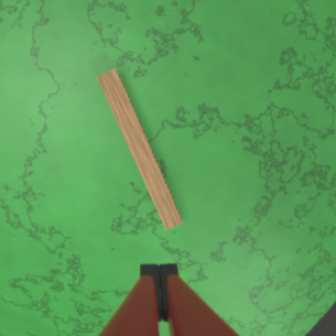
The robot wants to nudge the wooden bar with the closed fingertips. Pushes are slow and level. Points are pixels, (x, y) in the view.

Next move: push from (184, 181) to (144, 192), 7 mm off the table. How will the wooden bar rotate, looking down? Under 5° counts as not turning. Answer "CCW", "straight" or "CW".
CW
